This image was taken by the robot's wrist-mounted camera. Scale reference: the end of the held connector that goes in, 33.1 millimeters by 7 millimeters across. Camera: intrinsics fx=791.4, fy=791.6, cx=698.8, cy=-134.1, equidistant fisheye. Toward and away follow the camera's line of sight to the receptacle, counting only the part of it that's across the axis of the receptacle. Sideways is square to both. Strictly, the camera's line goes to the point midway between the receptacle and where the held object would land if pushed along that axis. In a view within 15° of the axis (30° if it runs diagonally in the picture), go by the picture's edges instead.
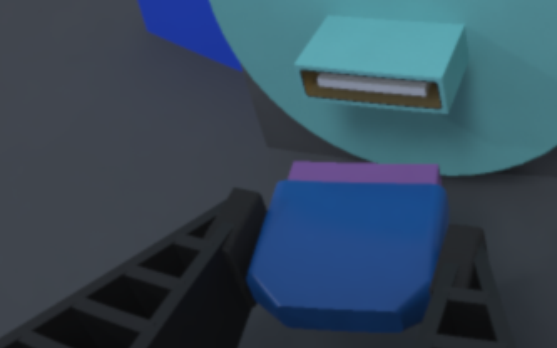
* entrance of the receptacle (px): (369, 89)
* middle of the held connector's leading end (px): (367, 174)
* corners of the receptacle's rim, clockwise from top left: (300, 70), (436, 82), (441, 108), (307, 95)
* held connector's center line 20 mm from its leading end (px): (354, 238)
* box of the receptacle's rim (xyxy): [300, 70, 441, 108]
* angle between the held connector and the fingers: 10.6°
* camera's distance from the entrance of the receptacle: 18.4 cm
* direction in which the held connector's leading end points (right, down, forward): [-0.20, -0.33, 0.92]
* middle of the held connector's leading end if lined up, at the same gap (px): (348, 129)
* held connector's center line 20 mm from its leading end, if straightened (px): (338, 239)
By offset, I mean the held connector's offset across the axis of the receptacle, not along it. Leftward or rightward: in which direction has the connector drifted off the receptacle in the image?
Rightward
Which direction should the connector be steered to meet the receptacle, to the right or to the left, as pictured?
It should be steered to the left.
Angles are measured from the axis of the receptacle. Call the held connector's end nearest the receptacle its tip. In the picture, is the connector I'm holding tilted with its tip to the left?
Yes
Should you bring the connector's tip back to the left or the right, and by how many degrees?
The right, 7.8°
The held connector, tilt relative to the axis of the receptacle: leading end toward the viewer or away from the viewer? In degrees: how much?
7.2° away
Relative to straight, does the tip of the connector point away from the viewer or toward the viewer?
away
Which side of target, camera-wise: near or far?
Far.
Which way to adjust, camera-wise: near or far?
Near.
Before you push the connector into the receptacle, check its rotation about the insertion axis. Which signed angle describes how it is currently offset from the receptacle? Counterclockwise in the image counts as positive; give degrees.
-2.0°
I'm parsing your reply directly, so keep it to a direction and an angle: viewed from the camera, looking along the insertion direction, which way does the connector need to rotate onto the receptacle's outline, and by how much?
counterclockwise 2.0°
